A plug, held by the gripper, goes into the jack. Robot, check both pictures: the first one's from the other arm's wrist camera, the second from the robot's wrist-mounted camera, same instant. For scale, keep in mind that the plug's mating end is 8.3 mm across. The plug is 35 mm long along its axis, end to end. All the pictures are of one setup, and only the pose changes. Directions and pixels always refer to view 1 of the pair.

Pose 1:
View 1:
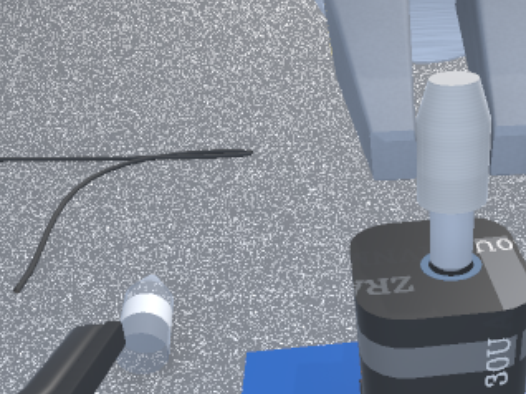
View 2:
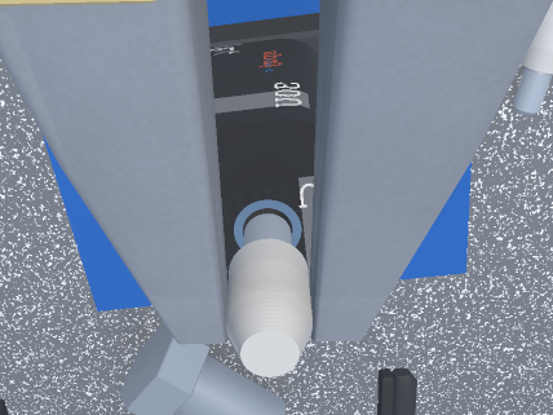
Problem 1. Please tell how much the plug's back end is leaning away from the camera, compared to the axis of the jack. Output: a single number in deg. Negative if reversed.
0

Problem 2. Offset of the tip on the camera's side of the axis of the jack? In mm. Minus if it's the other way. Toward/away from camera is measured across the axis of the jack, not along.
0.0

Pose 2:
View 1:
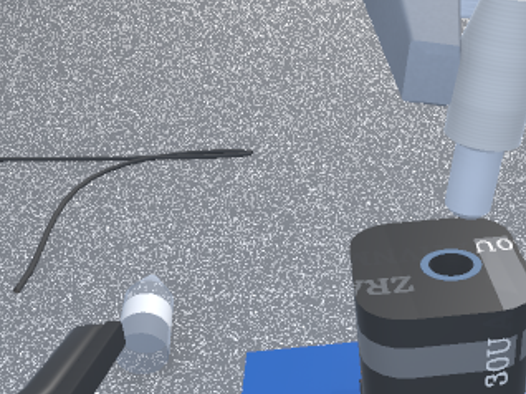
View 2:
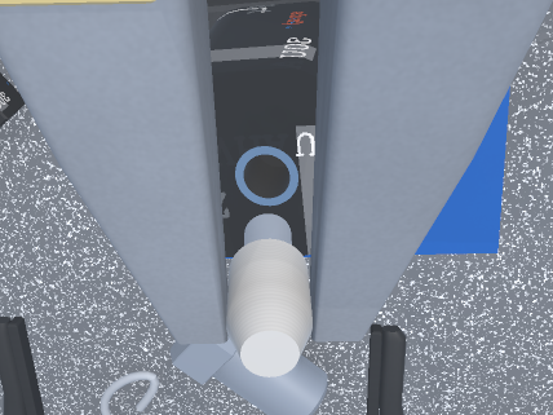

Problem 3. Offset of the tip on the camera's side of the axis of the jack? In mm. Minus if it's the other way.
+3.8

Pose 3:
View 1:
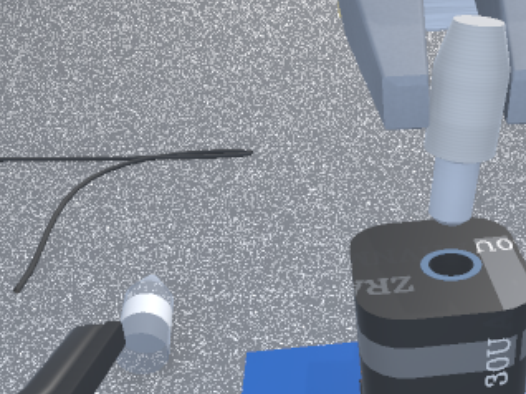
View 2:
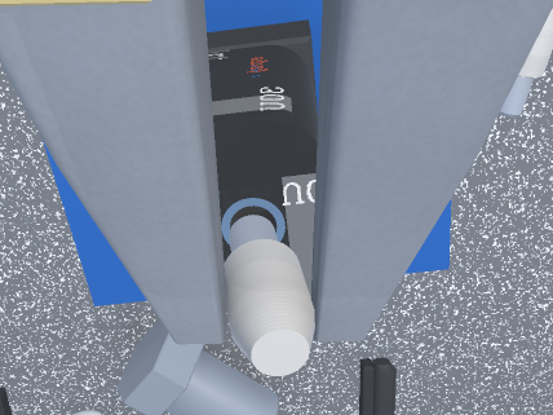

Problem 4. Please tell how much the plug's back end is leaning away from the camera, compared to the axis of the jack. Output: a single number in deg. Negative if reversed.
+1

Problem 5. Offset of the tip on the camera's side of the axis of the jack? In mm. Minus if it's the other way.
-3.4
